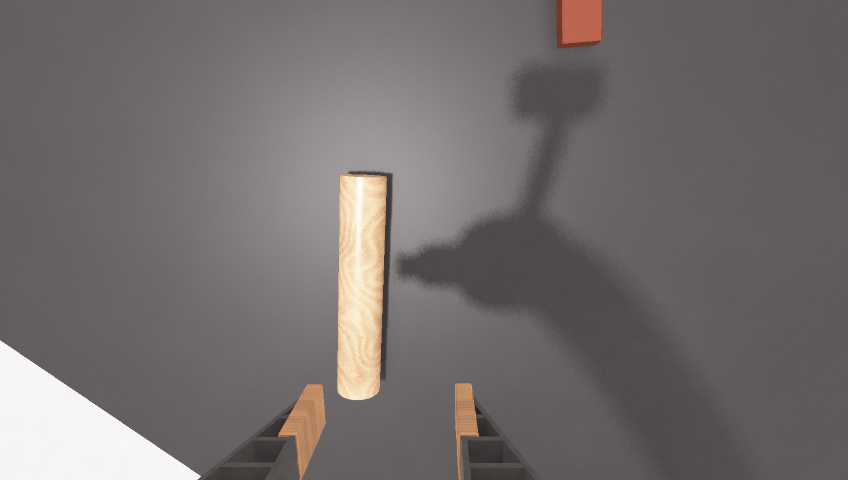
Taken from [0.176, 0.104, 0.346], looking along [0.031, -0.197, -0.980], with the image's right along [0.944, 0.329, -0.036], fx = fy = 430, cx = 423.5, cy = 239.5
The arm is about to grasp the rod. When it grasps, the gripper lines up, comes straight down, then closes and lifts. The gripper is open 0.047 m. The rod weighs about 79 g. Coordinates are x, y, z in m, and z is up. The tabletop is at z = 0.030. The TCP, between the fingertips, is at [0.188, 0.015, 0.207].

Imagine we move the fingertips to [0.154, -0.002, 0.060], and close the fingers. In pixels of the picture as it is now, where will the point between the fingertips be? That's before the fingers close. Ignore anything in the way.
[359, 289]

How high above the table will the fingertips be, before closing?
0.030 m

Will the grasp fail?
Yes

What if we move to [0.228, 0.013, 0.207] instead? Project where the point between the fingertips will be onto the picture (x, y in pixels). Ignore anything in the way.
[491, 444]

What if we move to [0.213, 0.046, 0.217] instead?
[489, 365]
